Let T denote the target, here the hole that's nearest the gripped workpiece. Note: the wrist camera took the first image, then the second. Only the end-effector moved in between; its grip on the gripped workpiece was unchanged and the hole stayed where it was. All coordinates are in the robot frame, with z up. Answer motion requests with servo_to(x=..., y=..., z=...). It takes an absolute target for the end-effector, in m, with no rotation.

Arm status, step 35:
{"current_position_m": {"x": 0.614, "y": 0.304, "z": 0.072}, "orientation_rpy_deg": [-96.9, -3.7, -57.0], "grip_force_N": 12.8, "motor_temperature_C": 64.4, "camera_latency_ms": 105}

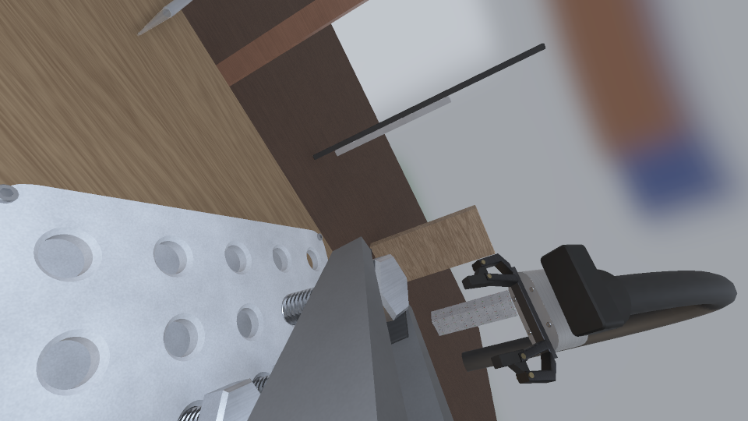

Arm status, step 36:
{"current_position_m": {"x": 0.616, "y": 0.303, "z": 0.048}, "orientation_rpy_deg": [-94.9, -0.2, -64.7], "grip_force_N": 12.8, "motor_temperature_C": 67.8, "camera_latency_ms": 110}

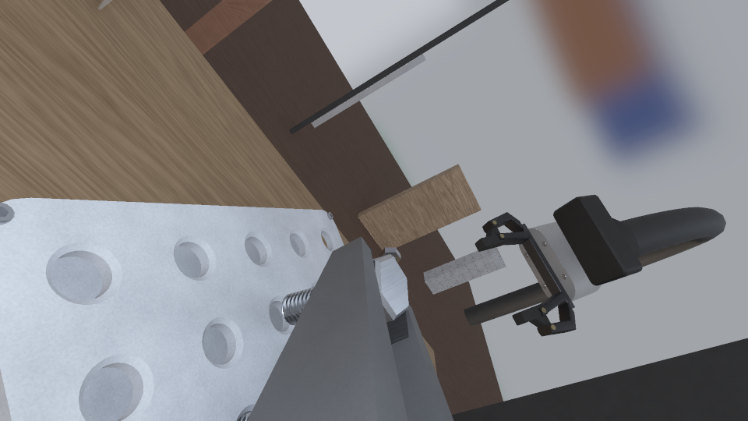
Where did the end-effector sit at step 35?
{"x": 0.614, "y": 0.304, "z": 0.072}
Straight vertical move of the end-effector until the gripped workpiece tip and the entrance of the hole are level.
servo_to(x=0.616, y=0.303, z=0.039)
